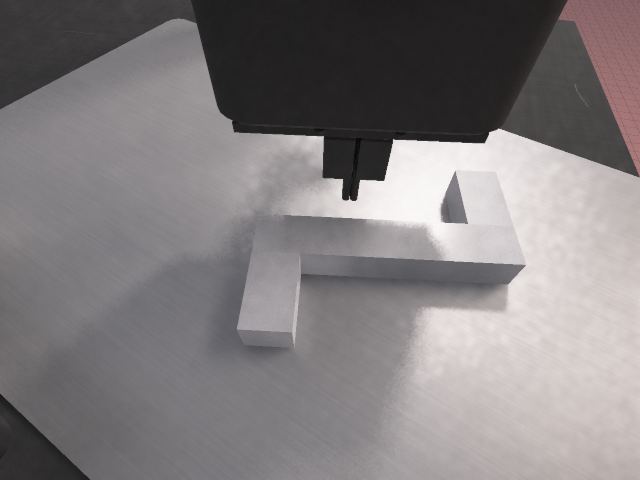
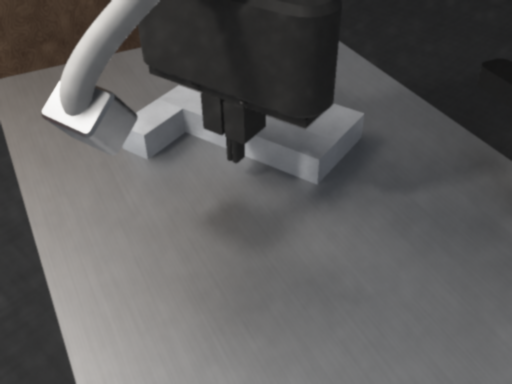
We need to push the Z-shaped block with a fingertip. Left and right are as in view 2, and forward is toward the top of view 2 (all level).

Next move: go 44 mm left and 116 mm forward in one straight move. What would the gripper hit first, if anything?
The Z-shaped block
